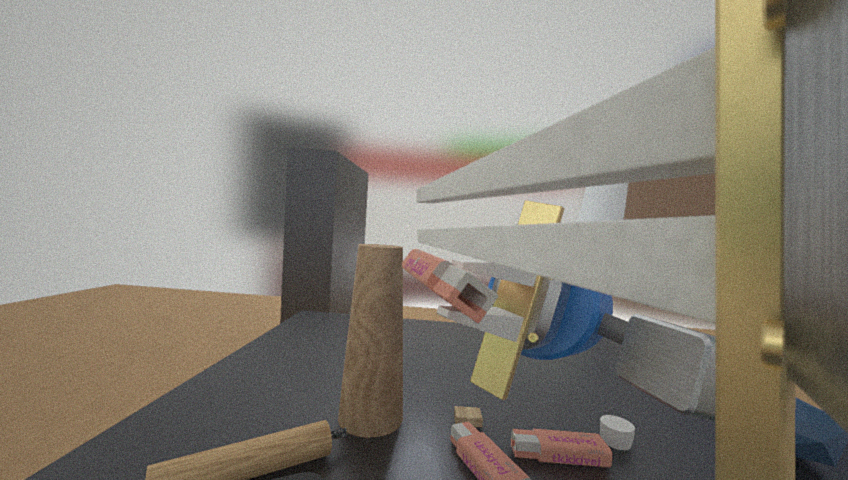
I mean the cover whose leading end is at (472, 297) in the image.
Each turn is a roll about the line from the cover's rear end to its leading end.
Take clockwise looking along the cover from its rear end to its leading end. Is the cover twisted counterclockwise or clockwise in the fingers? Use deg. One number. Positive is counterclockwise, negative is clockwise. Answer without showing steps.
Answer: +21

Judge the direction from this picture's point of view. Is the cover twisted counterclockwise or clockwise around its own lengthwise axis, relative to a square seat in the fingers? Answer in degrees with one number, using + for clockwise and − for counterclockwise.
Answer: +21
